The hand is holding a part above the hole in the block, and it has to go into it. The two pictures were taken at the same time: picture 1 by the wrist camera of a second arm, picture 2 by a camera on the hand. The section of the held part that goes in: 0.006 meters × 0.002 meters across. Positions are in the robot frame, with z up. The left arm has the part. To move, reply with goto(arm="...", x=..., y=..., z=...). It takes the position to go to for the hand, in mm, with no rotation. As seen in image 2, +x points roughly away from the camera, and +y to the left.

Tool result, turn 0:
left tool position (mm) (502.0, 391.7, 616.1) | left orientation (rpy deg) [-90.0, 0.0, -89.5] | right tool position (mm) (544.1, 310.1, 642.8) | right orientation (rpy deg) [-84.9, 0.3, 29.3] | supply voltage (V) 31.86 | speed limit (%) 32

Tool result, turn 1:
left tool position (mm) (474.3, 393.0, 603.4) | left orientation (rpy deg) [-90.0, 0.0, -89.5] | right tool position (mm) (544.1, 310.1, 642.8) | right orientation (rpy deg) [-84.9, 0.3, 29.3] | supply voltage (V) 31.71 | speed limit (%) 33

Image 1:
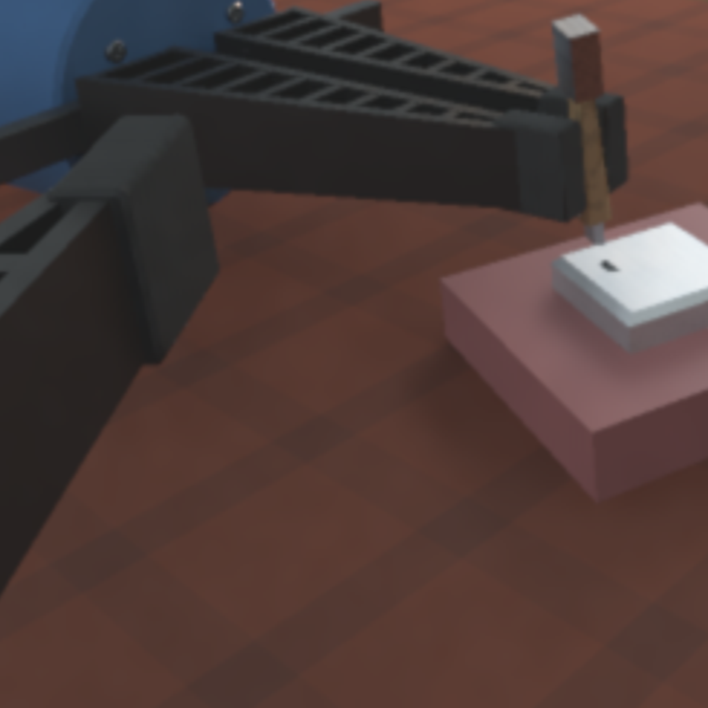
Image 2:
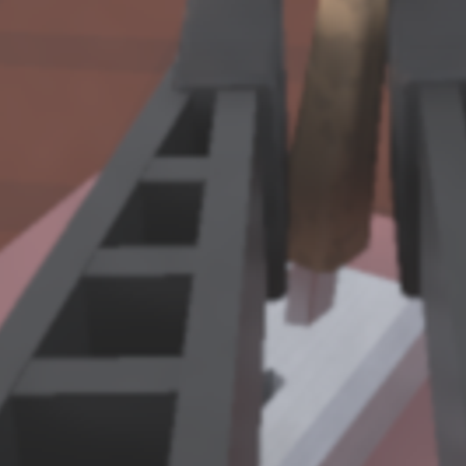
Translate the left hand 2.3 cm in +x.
goto(arm="left", x=497.3, y=393.0, z=603.4)
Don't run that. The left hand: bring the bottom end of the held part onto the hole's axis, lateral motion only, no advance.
goto(arm="left", x=474.3, y=397.4, z=603.4)
